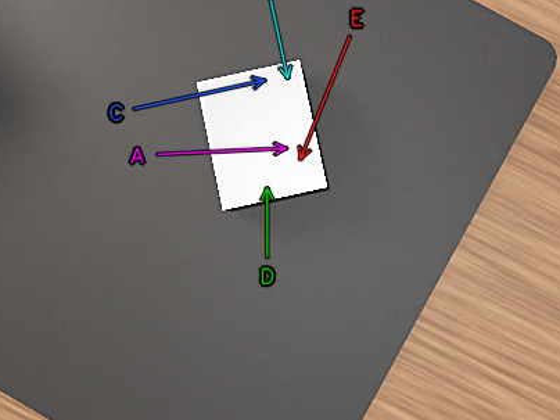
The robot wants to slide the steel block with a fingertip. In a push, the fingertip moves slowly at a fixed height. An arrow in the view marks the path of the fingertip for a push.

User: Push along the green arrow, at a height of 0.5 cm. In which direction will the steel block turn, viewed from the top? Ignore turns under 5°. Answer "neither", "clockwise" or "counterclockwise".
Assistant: neither
